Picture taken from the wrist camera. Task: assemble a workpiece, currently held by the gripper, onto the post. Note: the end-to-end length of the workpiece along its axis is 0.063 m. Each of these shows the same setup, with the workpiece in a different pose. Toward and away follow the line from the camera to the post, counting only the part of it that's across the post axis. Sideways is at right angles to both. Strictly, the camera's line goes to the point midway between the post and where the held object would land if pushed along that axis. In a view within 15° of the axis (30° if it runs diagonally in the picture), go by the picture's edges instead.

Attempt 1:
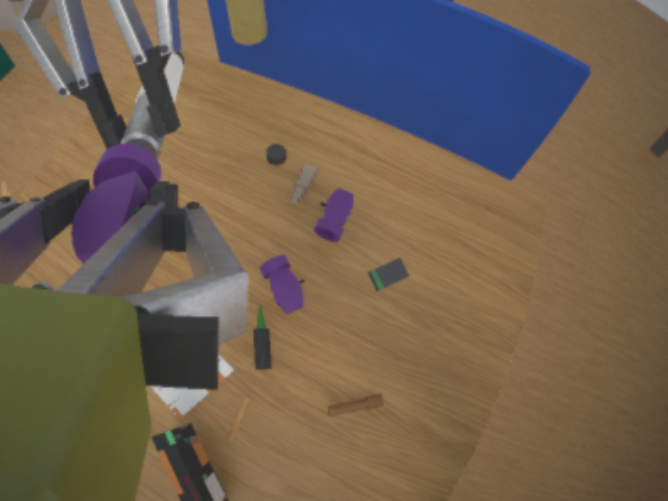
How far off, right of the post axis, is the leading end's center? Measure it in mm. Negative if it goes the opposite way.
-1.9
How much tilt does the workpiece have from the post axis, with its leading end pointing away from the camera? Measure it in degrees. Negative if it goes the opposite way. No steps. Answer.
+5

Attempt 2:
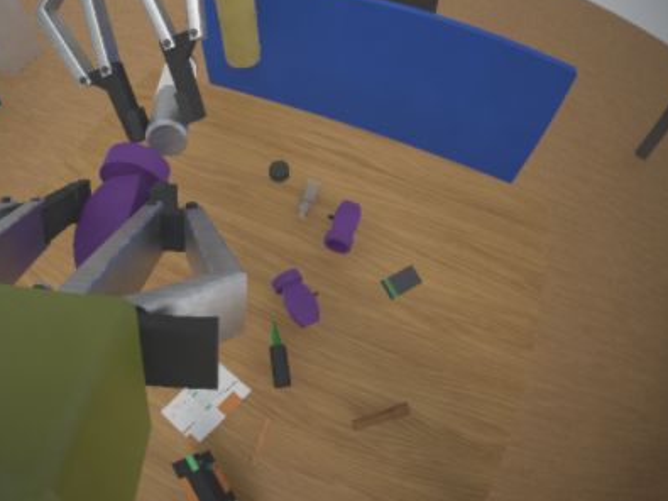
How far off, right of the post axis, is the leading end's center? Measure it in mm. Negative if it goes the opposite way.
-11.4
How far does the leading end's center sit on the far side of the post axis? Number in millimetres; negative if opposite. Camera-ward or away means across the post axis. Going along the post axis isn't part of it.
+9.2
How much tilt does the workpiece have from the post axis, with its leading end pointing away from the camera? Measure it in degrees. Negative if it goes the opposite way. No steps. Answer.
-20

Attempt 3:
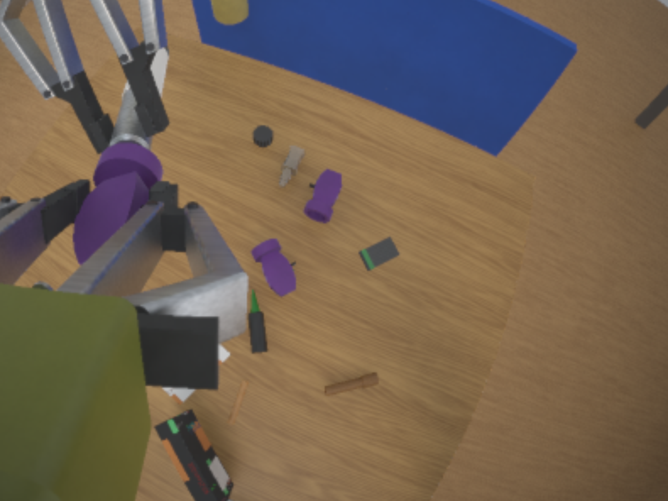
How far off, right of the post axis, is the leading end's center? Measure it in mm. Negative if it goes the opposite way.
+2.6
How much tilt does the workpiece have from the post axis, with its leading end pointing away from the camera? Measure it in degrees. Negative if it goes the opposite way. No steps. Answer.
+2

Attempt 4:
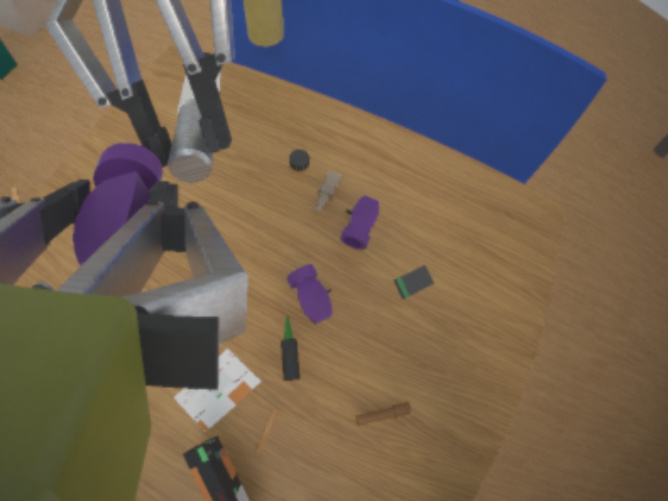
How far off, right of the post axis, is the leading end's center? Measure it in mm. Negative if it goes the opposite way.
-30.4
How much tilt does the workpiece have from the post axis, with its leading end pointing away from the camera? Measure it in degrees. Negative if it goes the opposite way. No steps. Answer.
-1

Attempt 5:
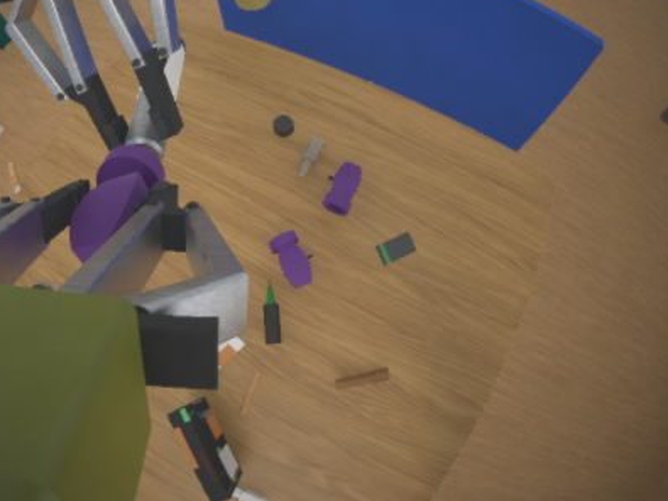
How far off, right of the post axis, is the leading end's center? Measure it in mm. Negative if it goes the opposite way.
-2.7
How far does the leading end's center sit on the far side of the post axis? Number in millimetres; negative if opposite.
+0.9
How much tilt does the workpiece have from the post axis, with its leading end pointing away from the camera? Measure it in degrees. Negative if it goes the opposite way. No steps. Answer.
+14

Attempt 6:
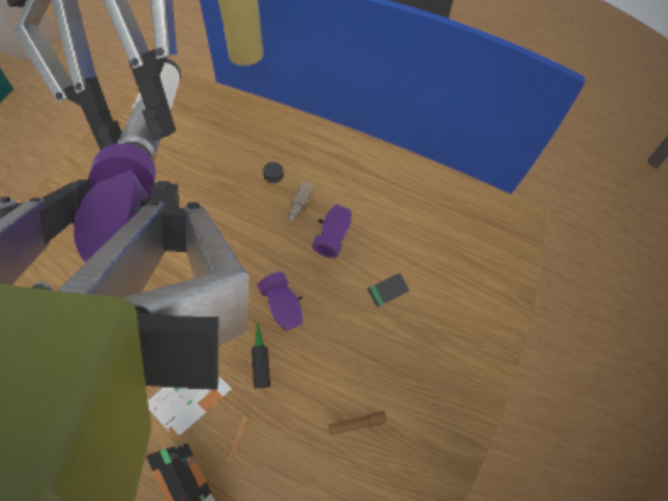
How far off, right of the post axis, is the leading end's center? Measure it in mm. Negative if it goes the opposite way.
-2.7
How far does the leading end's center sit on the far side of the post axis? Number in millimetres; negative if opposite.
+1.3

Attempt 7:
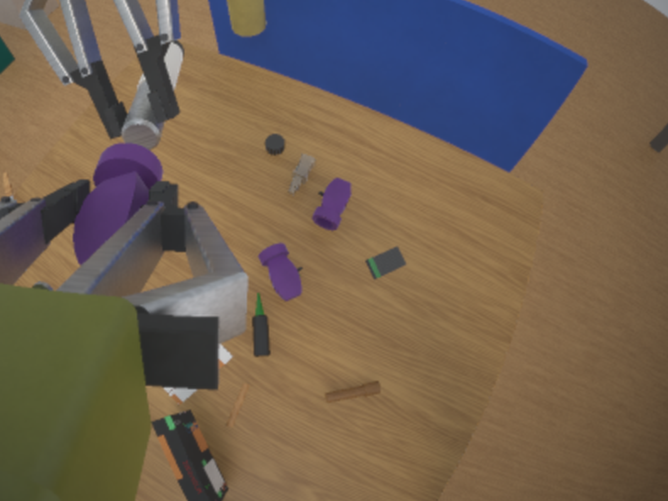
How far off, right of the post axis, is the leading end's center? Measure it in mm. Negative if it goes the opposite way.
0.0
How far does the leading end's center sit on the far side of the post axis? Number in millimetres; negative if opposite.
0.0
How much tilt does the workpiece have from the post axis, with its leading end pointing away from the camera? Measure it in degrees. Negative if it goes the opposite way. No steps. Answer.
0
